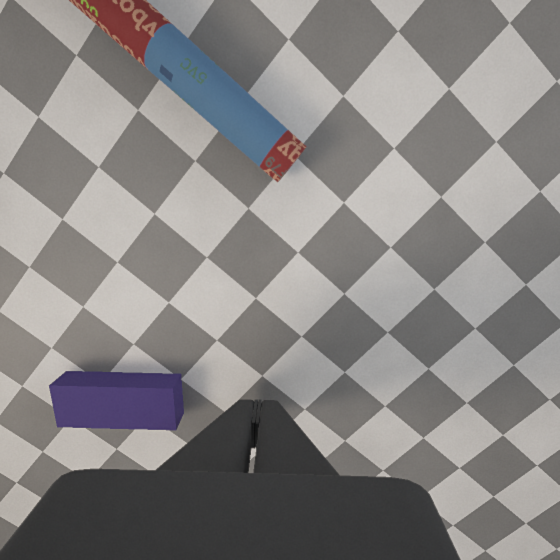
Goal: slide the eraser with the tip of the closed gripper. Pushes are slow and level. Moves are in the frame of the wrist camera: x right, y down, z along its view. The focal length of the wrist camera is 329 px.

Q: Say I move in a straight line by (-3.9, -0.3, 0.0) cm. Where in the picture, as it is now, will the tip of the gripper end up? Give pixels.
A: (171, 405)

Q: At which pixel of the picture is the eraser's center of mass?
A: (120, 400)

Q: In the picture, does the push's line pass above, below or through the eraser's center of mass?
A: Through it

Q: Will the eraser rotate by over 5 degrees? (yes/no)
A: no

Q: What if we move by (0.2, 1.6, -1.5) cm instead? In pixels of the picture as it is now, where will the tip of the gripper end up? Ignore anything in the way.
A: (259, 467)

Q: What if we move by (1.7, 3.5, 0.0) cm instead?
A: (295, 490)

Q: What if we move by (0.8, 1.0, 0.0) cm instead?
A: (276, 434)

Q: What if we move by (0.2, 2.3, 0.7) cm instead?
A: (263, 454)
